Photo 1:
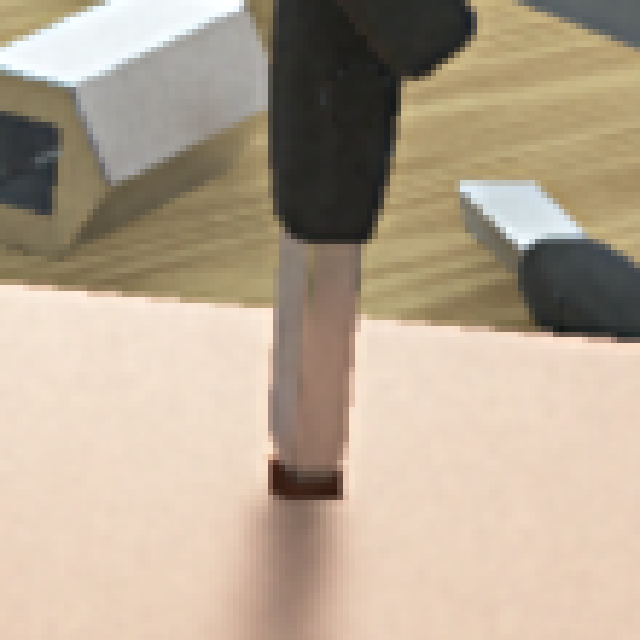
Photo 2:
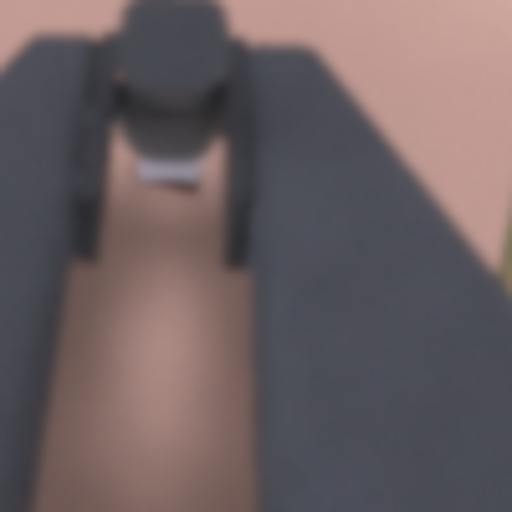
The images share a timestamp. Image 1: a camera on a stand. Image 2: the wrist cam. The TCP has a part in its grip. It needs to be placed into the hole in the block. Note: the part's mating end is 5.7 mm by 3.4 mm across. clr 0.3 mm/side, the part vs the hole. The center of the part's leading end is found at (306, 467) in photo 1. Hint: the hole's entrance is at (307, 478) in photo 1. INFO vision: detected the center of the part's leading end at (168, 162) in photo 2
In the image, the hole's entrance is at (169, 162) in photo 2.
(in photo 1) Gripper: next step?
Roll the part 14° clockwise, as seen from its top. Then slide it straight in.
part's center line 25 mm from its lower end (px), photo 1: (338, 39)
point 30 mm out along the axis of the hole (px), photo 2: (170, 82)
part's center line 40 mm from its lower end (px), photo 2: (172, 64)
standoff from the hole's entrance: 0.6 mm
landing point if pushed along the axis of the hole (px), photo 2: (168, 164)
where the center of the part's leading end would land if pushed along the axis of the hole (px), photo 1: (304, 477)
